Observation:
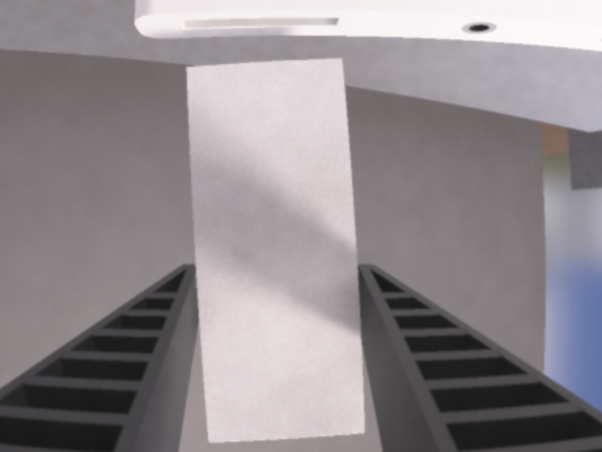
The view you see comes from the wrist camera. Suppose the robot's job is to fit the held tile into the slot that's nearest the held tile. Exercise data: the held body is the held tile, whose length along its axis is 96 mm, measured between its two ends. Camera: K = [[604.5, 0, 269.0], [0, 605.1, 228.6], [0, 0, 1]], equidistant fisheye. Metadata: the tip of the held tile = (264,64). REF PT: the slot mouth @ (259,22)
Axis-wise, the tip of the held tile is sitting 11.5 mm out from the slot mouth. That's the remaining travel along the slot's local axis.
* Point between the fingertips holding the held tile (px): (278,287)
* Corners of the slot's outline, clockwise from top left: (181,20), (338,18), (335,26), (184,29)
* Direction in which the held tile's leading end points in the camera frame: [-0.06, -1.00, 0.03]
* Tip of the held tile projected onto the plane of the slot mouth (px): (263,23)
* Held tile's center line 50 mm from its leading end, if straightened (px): (267,258)
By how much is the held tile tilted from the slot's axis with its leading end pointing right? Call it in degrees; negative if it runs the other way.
-3
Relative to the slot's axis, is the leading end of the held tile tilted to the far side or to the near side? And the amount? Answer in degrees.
0 degrees
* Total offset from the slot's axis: 1.3 mm
